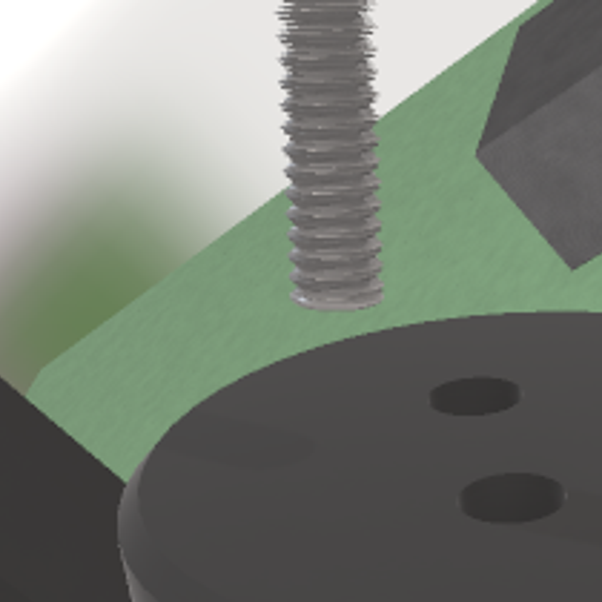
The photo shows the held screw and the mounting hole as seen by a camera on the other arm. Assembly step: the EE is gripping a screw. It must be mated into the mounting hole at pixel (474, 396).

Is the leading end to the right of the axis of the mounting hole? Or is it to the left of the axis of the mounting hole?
left

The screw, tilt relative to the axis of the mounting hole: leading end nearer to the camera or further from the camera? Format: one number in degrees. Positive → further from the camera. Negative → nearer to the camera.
-6

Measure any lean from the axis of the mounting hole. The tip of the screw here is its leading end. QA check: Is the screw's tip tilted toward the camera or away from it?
The tip is tilted 6° toward the camera.

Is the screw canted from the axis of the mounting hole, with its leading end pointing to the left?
yes

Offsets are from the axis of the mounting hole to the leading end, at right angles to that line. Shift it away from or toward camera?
Away

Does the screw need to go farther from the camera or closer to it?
Farther from the camera, by 8.9 mm.
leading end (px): [337, 300]
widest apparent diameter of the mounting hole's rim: 97 px
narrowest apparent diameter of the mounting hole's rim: 38 px
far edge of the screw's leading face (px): [337, 290]
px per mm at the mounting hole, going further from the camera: 5.5
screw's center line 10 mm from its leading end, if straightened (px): [317, 136]
